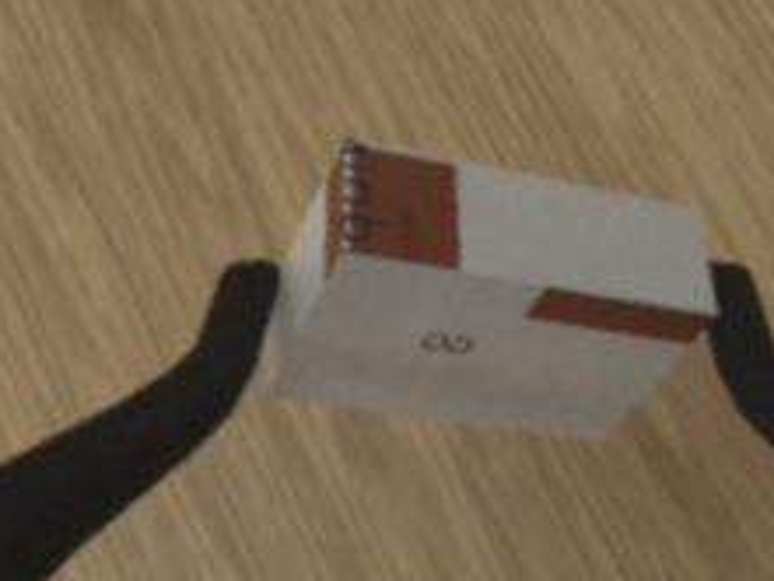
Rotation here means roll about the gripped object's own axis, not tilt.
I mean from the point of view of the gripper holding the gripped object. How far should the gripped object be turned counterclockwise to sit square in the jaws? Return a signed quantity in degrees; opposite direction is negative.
21

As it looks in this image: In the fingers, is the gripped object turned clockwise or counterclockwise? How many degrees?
21 degrees clockwise
